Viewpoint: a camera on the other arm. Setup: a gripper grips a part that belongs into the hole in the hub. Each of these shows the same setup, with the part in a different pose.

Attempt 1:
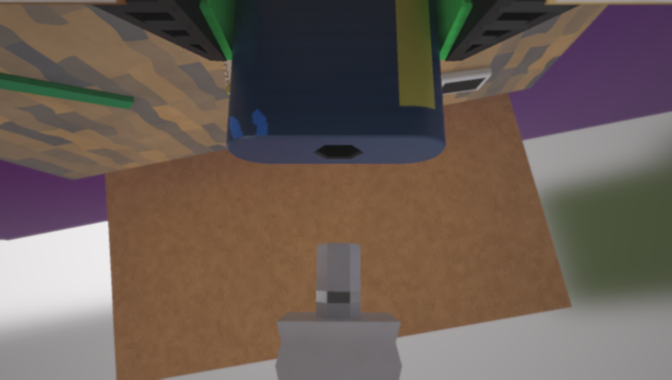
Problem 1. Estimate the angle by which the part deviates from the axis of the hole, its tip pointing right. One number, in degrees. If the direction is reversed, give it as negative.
+0.1
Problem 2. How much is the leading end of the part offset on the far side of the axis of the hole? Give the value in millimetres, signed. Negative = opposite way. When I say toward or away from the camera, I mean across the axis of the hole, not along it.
-0.2

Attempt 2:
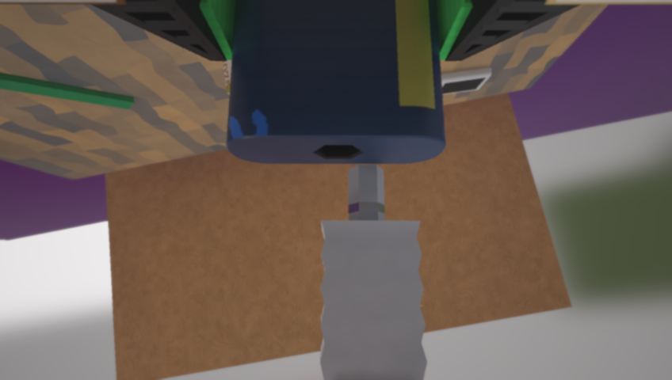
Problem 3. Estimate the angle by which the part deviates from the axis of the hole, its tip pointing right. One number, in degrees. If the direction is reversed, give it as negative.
0.0
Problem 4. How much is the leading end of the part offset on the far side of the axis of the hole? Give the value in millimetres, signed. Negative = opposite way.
+10.8

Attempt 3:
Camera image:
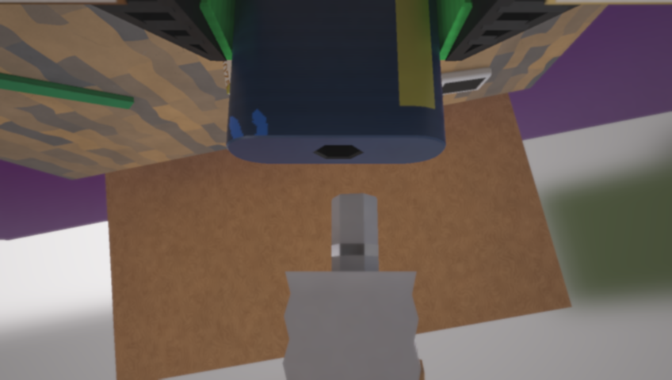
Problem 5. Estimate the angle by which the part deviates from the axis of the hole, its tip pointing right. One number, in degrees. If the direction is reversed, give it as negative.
0.0
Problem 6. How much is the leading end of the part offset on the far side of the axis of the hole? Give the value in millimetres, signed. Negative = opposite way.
-5.4

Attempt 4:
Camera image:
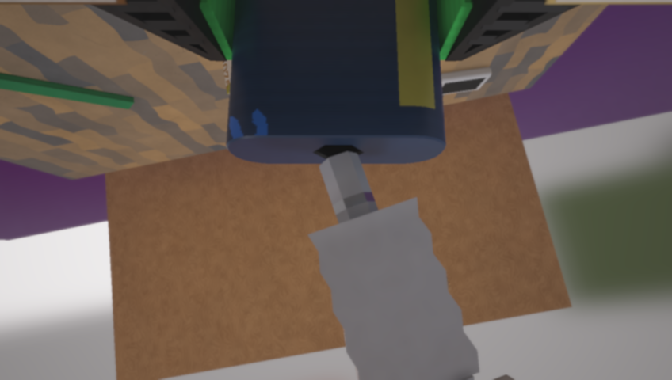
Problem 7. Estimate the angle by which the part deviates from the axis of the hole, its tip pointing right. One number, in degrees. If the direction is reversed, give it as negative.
-19.0
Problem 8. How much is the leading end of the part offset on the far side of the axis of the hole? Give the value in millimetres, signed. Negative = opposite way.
0.0

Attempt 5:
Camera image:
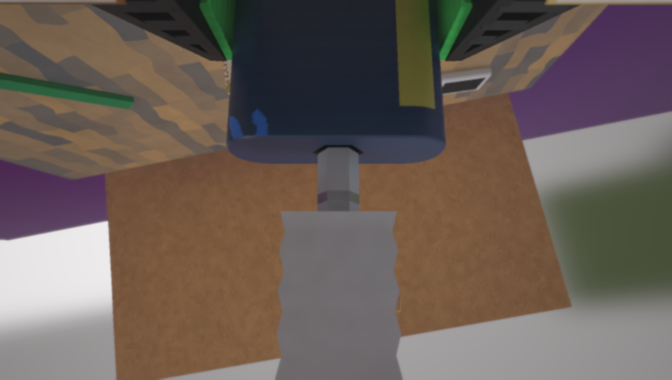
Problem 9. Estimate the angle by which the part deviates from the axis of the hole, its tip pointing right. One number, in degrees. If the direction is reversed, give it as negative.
0.0
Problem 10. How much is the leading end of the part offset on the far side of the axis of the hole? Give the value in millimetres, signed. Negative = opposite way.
0.0
